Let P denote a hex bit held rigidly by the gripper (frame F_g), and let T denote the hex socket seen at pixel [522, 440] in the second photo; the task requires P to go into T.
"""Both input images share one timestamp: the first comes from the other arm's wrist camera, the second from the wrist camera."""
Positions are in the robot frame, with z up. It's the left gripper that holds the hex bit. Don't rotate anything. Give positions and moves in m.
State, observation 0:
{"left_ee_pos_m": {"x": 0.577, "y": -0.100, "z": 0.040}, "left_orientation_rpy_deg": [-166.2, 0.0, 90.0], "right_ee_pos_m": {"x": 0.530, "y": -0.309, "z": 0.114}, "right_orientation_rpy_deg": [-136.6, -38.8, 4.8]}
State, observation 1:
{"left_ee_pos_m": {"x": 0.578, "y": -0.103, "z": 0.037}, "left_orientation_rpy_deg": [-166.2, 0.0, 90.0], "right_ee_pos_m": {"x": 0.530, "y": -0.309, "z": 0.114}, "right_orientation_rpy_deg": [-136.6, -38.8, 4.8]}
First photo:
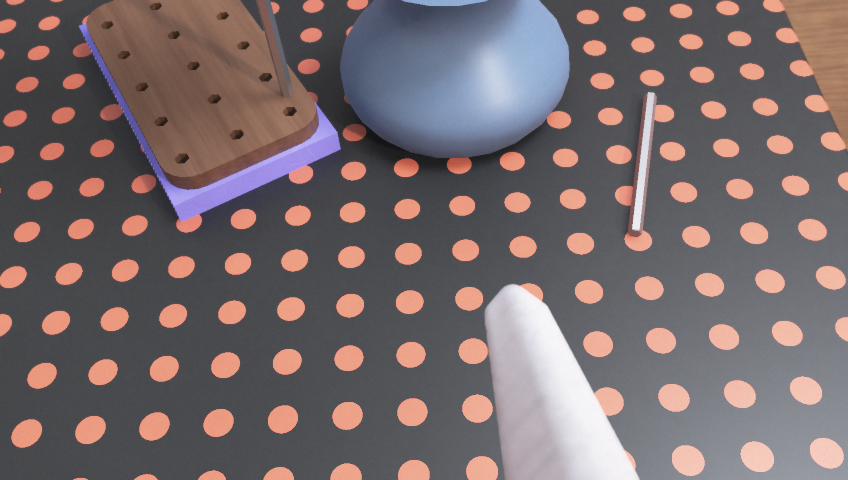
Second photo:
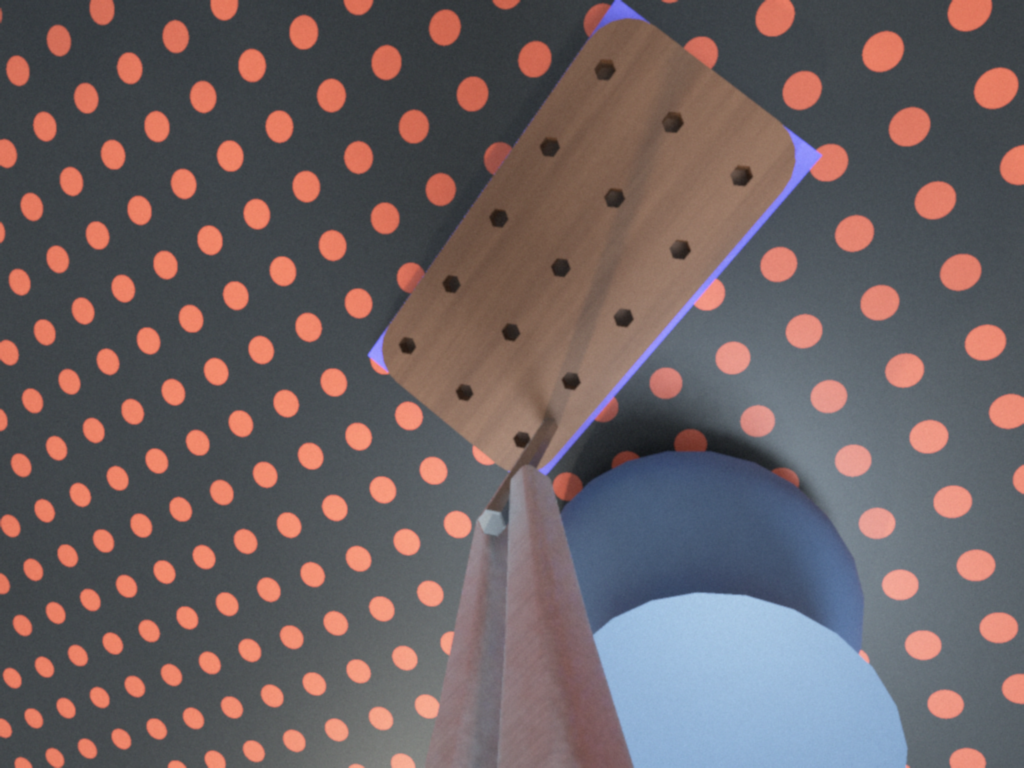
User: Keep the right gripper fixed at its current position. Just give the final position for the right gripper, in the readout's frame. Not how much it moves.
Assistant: {"x": 0.530, "y": -0.309, "z": 0.114}
